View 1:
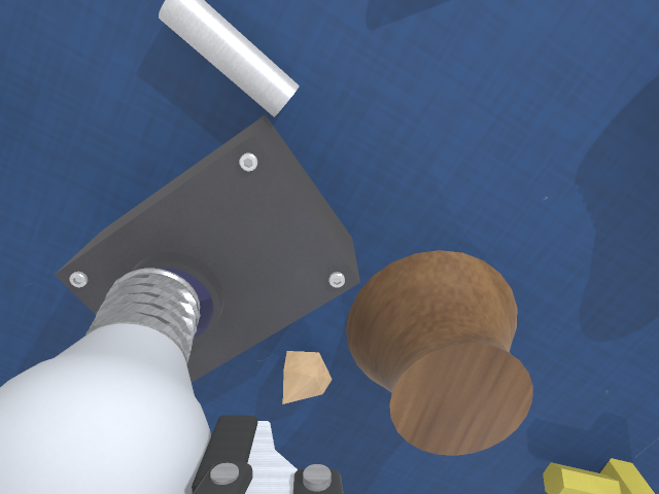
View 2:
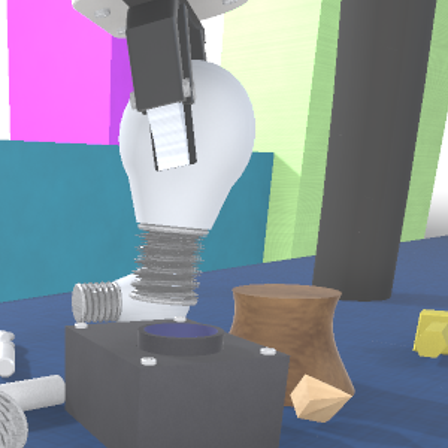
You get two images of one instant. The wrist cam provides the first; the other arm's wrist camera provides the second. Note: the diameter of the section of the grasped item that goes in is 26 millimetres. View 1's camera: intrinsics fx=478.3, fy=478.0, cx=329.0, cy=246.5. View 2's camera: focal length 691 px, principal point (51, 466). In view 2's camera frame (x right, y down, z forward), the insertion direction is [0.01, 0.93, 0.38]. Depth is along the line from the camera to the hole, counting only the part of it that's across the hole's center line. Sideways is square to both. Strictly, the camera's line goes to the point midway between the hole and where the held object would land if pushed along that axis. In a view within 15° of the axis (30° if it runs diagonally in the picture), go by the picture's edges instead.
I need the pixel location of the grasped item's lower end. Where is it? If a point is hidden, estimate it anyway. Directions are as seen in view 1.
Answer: (156, 303)
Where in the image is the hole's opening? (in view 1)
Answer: (170, 306)
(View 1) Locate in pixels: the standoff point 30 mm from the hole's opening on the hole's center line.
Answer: (137, 367)
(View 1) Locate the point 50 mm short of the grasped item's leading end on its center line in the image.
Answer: (97, 451)
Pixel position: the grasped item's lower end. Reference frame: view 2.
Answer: (162, 300)
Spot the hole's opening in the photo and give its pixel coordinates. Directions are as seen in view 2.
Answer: (180, 329)
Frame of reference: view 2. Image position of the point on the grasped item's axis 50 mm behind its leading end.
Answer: (183, 152)
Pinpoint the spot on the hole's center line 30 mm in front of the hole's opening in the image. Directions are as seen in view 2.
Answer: (186, 245)
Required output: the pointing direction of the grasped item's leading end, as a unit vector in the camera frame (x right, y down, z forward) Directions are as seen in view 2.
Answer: [-0.09, 0.93, 0.34]
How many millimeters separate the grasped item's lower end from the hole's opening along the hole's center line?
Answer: 10 mm
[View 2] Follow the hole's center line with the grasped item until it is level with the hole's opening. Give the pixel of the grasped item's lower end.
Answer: (161, 329)
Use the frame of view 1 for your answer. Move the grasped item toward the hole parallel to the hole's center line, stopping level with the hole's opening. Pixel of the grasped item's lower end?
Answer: (166, 286)
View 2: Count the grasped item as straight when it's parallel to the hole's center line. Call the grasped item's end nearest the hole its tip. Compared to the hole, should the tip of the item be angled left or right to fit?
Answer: Right.
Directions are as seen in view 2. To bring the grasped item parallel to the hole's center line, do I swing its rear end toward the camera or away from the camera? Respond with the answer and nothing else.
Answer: toward
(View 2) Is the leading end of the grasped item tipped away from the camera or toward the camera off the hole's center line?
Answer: toward
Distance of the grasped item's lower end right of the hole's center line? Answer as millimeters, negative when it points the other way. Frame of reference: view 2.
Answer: -7
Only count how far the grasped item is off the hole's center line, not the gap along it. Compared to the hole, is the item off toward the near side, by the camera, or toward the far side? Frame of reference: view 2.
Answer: Toward the far side, 1 mm.
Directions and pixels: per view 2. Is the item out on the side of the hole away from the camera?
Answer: Yes
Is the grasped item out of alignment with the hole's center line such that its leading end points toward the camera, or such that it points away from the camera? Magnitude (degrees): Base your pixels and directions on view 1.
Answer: toward, 2°
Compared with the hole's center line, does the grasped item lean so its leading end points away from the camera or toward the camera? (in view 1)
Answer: toward
